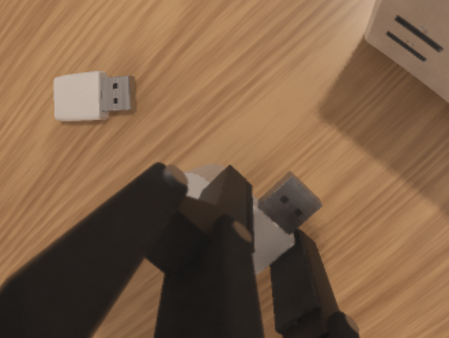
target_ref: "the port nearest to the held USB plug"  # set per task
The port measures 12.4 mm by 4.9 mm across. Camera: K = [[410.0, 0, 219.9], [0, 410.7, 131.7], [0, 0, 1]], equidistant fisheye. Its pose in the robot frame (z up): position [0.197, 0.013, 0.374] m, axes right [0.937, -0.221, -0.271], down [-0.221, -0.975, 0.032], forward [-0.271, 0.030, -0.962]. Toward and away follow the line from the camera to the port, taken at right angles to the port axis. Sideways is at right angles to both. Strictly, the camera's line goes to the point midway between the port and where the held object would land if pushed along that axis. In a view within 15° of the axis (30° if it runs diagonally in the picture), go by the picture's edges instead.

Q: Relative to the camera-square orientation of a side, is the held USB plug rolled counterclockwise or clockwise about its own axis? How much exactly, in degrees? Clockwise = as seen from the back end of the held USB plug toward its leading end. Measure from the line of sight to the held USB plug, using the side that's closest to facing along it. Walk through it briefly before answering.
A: Across its leading end, its midline runs from [290, 172] to [321, 202]
Square to the camera, that would run from [291, 170] to [322, 205]
So it's rolled about 22° clockwise
Answer: 22 deg clockwise

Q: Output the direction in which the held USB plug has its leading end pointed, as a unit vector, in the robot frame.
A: [0.86, 0.51, 0.00]

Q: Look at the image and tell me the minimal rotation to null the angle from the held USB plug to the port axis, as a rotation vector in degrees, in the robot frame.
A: [0, 0, 10]

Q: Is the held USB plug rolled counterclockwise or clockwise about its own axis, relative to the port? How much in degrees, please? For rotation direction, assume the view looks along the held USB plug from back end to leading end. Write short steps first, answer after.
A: Across its leading end, its midline runs from [290, 172] to [321, 202]
Matched to the port, that would run from [290, 171] to [322, 204]
So it's rolled about 18° clockwise
Answer: 18 deg clockwise

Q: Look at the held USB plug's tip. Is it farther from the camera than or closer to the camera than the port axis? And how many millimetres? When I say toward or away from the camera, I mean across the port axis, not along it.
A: 0.1 mm farther

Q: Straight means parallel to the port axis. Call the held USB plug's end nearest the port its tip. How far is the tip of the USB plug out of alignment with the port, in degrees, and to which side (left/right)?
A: 10 degrees, right

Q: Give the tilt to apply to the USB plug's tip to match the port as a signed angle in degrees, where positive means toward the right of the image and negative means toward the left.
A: -10°

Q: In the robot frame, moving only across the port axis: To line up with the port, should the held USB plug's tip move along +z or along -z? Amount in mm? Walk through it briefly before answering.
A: Move right ≈ -0.2 mm, along [0.65, -0.75, 0.05]
Move farther from the camera ≈ -0.1 mm, along [0.03, -0.04, -1.00]
z: -0.2 × 0.05 + -0.1 × -1.0 = 0.1 mm
Answer: 0.1 mm +z
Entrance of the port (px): [406, 46]
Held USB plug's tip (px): [306, 188]
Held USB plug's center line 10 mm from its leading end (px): [278, 213]
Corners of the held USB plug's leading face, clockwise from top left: [289, 169], [320, 199], [323, 206], [291, 175]
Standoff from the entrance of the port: 44.4 mm
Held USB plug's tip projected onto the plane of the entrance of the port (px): [406, 47]
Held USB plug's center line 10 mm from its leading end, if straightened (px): [283, 217]
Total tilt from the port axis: 10 deg
